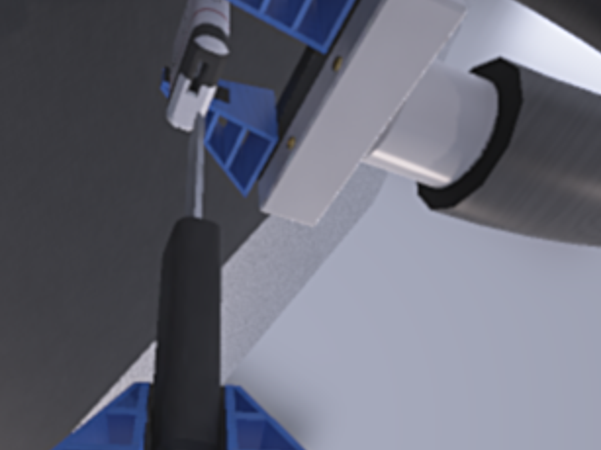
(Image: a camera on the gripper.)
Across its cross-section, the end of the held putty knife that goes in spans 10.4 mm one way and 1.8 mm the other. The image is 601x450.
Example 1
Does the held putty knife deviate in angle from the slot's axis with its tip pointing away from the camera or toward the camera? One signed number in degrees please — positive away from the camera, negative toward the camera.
0
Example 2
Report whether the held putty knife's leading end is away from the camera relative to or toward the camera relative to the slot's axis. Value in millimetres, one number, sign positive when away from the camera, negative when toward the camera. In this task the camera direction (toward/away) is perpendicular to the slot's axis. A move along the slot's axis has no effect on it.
-1.5
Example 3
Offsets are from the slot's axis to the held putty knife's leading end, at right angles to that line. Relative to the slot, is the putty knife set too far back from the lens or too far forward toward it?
Too far forward toward the lens, 1.5 mm.
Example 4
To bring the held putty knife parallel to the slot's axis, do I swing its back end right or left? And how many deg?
1 degree left
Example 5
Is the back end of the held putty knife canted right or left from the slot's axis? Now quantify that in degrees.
1 degree right
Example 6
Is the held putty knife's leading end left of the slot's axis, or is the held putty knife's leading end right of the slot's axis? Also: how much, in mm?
0.6 mm right
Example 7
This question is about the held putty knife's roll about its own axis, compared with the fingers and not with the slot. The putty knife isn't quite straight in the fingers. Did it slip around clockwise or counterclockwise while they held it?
It slipped around clockwise, 17 degrees.
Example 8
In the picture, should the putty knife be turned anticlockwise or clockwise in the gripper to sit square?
anticlockwise
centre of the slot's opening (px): (197, 78)
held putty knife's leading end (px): (197, 116)
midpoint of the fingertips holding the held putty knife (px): (186, 395)
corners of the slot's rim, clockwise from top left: (199, 61), (207, 64), (195, 95), (188, 92)
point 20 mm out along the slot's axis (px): (195, 115)
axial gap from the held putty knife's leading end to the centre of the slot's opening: 22.3 mm
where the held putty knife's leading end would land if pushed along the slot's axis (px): (199, 74)
